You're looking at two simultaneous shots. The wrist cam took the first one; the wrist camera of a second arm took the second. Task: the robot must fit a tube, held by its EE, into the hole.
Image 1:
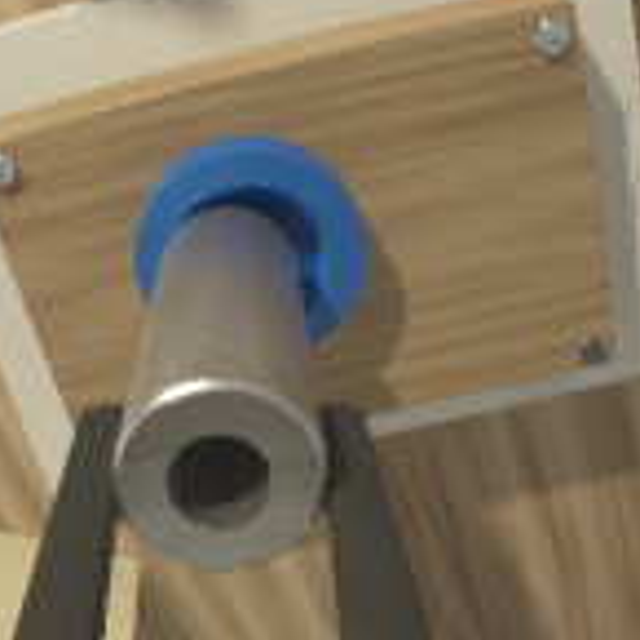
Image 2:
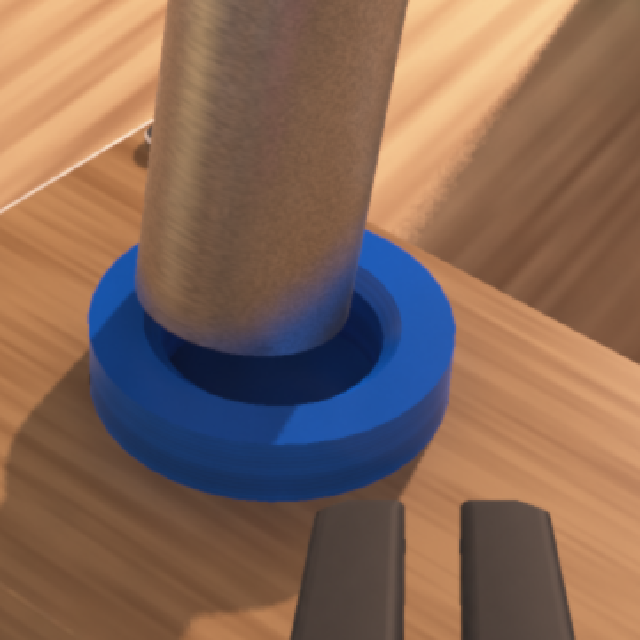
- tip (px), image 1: (228, 274)
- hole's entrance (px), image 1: (250, 262)
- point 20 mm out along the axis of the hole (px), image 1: (253, 313)
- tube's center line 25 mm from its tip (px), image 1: (226, 322)
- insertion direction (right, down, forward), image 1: [0.00, -0.53, 0.85]
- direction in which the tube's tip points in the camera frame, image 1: [0.02, -0.40, 0.92]
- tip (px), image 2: (242, 293)
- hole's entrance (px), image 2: (273, 320)
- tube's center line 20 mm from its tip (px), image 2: (265, 143)
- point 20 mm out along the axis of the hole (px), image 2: (279, 179)
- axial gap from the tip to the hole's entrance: 2 mm
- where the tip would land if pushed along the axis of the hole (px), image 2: (242, 306)
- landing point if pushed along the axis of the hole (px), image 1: (228, 269)
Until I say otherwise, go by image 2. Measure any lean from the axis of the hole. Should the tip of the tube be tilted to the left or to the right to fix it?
The tip should be tilted to the right.
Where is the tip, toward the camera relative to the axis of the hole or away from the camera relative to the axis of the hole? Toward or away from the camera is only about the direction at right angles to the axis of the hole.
away
